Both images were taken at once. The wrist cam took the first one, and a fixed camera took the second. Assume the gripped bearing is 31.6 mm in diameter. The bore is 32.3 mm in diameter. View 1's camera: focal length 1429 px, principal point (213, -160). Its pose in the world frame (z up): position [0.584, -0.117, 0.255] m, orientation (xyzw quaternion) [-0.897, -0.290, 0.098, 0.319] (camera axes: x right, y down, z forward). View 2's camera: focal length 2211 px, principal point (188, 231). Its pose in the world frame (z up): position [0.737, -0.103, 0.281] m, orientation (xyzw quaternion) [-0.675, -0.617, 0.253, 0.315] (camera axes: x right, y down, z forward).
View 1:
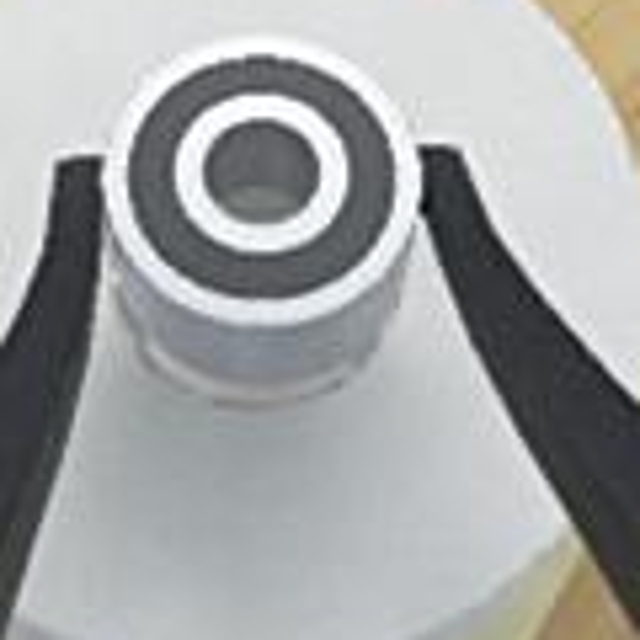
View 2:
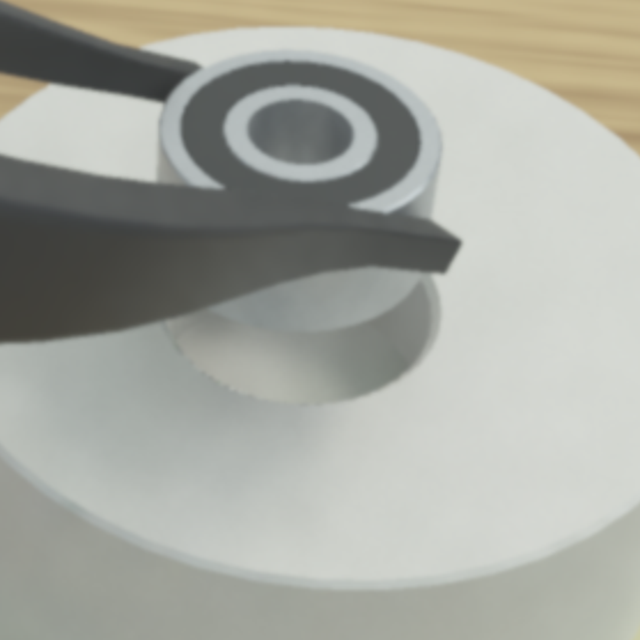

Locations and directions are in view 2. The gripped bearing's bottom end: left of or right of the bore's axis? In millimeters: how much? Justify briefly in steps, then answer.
Leading end at (290, 238), bore at (298, 299)
Gap along the axis ≈ 11.8 mm
Pushed straight in, it lands at (282, 311)
Its miss has a component of 14.8 px left
Scale that way ≈ 8.4 px/mm
Offset = 14.8 / 8.4 = 1.8 mm
Answer: Left, 1.8 mm
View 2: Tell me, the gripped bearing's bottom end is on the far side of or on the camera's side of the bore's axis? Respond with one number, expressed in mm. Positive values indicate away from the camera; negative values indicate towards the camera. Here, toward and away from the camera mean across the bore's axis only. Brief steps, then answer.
View 2: leading end at (290, 238), bore at (298, 299)
View 1: leading end at (260, 238), bore at (254, 256)
Let g be the gap along the axis, d the offset away from view 2's camera, and s the offset to the right in view 2
s ≈ -1.8 mm
In view 2 it looks 6.9 mm out along the axis: 0.72 g + 0.69 d = 6.9
In view 1 it looks 0.5 mm across the axis (right is positive): -0.73 d + 0.68 s = 0.5
Solving: g = 11.8 mm, d = -2.4 mm
Answer: -2.4
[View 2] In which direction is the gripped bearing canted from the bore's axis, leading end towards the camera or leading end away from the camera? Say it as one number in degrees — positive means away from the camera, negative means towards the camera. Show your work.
If it were straight, the gripped bearing would be seen about 48° from end-on
It's seen about 50° from end-on
Its rear end leans 50 - 48 = 2° away from the camera, so its leading end points towards the camera
Answer: -2
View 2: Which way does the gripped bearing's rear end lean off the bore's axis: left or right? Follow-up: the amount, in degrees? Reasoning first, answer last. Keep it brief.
Leading end at (290, 238)
10 mm back along its center line: (296, 170)
If it were straight, that would be at (297, 172)
The difference has a component of 0.6 px left
At about 8.91 px/mm, that's 0.6 / 8.91 = 0.1 mm
Its rear end leans asin(0.1 / 10) = 1° that way, so its leading end points right
Answer: Left, 1°
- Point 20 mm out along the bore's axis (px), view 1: (260, 179)
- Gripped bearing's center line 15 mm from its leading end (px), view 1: (261, 173)
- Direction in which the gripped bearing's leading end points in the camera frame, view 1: [0.02, 0.65, 0.76]
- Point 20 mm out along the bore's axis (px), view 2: (312, 173)
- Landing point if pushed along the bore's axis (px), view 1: (257, 281)
